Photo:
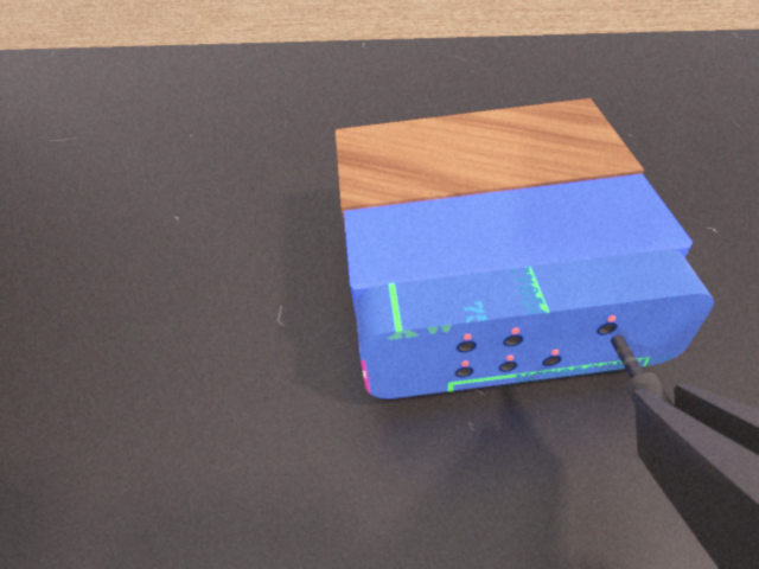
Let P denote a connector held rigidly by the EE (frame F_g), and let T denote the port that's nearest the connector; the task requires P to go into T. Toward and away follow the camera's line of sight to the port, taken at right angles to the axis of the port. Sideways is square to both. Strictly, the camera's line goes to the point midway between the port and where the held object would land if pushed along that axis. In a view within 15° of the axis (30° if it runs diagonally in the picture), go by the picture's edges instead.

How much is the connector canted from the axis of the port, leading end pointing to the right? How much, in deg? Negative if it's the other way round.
-2
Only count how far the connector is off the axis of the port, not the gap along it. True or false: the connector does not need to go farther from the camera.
False
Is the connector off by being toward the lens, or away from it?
Toward the lens, 5.2 mm.
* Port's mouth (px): (606, 328)
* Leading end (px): (616, 337)
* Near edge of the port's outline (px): (605, 325)
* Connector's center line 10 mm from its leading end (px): (633, 368)
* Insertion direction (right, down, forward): [-0.10, -0.74, 0.67]
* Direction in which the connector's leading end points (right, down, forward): [-0.12, -0.70, 0.70]
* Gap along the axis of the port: 0.67 cm
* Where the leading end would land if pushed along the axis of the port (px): (606, 318)
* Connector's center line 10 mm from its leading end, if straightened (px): (632, 369)
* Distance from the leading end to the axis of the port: 0.54 cm
